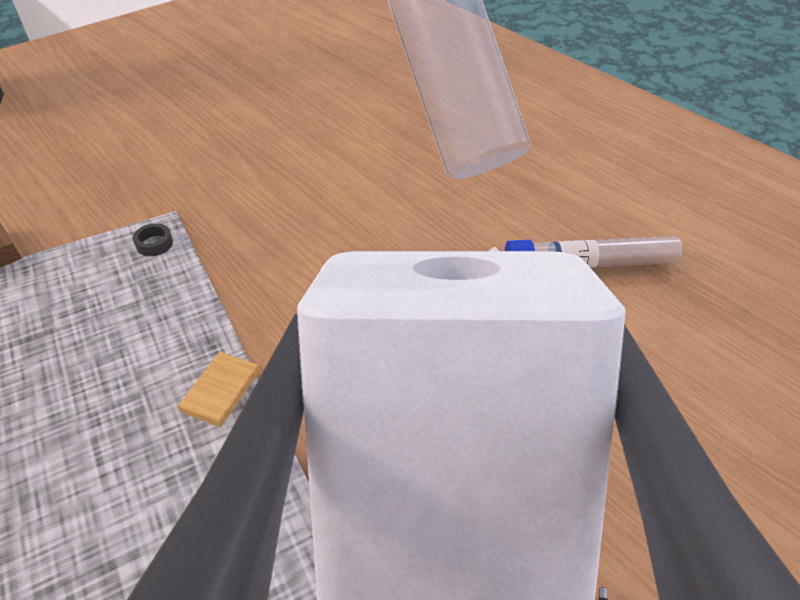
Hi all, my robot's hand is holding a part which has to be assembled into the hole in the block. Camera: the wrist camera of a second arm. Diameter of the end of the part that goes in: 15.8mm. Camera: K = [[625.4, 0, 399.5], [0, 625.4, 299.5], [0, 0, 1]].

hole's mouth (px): [456, 267]
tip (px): [489, 164]
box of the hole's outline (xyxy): [412, 256, 500, 279]
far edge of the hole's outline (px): [457, 256]
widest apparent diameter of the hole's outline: 88 px
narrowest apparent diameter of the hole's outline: 23 px
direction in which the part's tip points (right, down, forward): [0.32, 0.95, 0.00]
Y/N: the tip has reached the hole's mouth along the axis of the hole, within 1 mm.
no
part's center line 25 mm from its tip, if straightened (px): [494, 12]
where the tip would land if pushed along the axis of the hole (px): [486, 269]
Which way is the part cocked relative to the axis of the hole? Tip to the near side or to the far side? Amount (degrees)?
near side, 16°
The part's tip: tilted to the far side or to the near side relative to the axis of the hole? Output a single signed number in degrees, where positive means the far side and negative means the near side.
-16
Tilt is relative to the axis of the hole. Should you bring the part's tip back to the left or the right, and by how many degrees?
The left, 20°
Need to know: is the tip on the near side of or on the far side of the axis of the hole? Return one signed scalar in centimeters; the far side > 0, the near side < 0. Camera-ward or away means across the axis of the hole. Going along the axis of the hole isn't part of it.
-0.07
